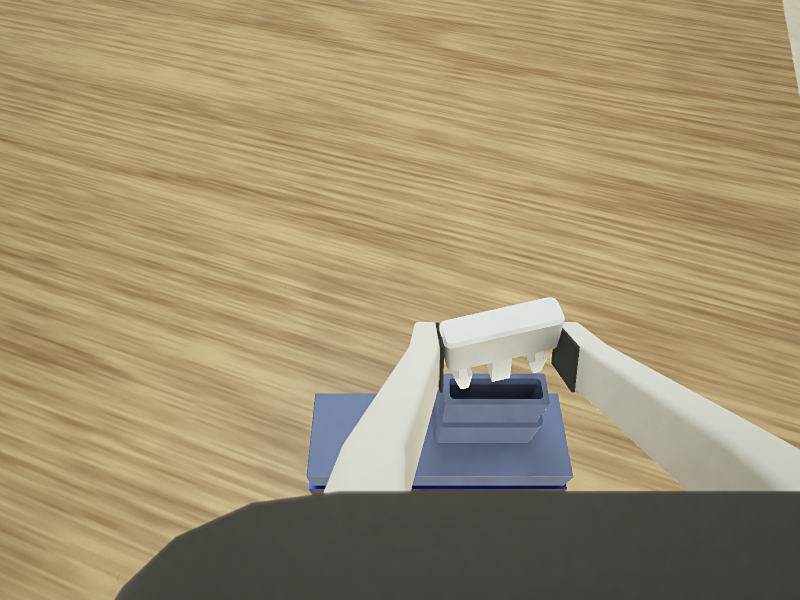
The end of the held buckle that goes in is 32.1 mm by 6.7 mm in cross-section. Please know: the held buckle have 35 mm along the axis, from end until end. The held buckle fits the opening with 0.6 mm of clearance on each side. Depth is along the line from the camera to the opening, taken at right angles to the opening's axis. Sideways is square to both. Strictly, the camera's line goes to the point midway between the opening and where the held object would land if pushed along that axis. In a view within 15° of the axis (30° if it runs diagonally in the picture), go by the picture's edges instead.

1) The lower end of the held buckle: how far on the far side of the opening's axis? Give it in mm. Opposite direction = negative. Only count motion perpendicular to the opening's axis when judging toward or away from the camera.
3
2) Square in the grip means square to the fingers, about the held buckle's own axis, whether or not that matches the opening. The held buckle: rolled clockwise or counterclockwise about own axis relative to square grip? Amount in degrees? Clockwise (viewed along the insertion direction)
counterclockwise, 10 degrees
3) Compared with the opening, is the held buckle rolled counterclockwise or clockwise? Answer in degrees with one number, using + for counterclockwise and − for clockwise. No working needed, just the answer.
10
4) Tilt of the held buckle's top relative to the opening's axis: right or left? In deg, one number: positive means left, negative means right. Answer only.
7
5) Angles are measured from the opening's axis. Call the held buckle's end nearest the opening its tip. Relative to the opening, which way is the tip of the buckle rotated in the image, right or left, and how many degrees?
Right, 7 degrees
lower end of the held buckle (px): [498, 371]
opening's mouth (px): [495, 388]
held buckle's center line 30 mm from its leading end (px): [500, 329]
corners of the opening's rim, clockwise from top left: [448, 378], [540, 378], [543, 399], [450, 399]
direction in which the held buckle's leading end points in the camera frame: [0.14, 0.55, 0.82]
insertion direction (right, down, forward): [0.00, 0.55, 0.83]
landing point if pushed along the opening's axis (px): [494, 380]
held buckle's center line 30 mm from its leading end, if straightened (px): [514, 329]
